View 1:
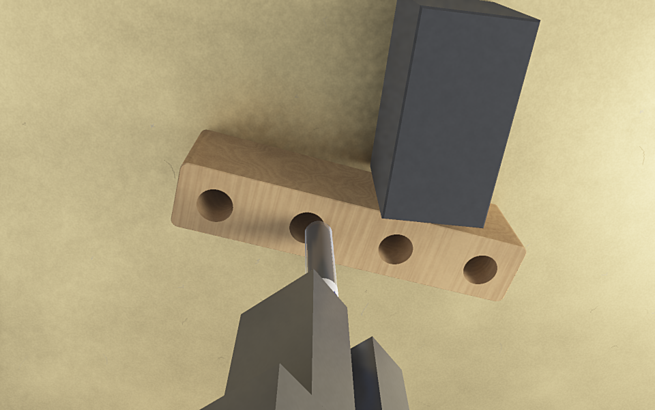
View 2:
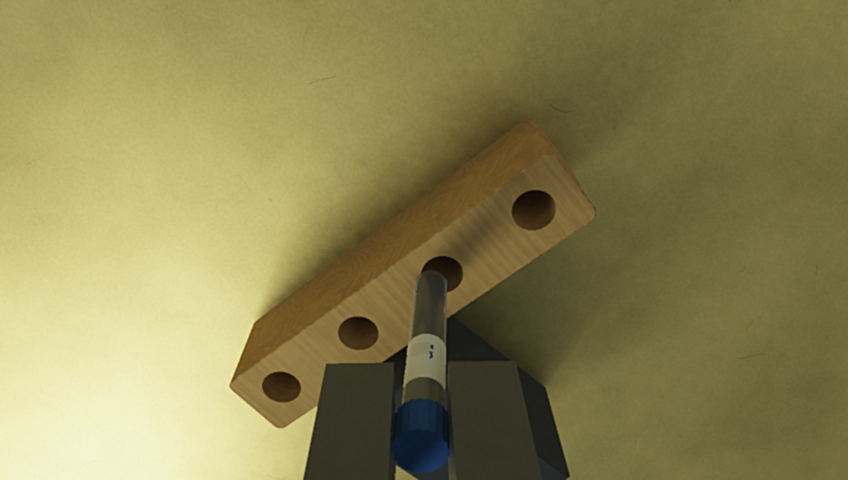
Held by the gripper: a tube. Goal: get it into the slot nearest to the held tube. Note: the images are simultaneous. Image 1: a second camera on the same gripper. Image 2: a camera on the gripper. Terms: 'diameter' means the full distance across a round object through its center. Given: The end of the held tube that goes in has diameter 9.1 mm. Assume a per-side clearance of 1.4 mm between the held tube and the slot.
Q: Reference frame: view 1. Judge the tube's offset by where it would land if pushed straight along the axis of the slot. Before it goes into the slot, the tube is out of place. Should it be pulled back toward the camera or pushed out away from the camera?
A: Pulled back

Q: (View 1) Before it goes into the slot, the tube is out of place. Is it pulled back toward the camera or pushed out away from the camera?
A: Pushed out

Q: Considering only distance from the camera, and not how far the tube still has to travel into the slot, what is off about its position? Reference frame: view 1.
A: It is too far from the camera

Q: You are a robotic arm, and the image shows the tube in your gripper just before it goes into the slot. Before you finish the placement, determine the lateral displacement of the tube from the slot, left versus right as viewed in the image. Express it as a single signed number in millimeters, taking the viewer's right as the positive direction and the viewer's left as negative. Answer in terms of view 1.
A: +3.7 mm

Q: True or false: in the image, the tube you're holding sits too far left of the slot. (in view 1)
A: False

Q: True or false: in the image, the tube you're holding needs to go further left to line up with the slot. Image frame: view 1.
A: True

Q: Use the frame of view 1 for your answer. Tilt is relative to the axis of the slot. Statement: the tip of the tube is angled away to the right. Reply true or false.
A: false

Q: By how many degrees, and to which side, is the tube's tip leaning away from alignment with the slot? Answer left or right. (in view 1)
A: 2 degrees, left

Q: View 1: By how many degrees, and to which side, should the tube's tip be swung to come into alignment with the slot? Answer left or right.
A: 2 degrees, right

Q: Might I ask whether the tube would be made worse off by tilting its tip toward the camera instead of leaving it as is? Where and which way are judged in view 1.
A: Yes

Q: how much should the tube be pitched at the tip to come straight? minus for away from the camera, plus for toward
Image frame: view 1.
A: -3°

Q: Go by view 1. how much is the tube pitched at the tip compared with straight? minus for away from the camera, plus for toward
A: +3°
